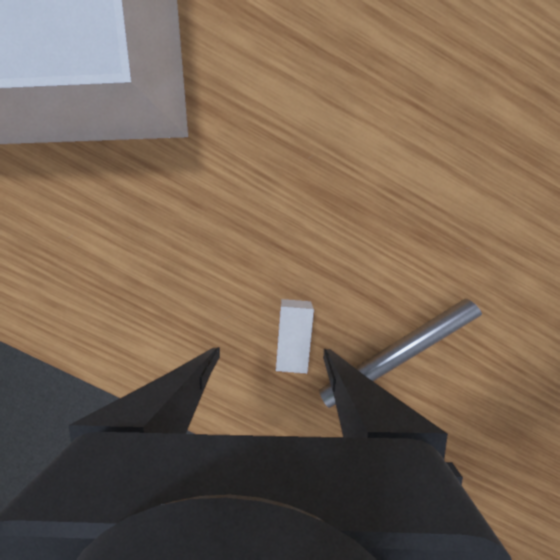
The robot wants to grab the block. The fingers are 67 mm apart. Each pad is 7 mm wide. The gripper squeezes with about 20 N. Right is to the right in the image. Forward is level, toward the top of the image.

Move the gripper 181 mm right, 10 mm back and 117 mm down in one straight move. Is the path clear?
No

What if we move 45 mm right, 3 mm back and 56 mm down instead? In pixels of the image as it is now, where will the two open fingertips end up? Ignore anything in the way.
(288, 325) and (366, 326)

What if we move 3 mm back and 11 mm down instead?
(224, 349) and (320, 350)
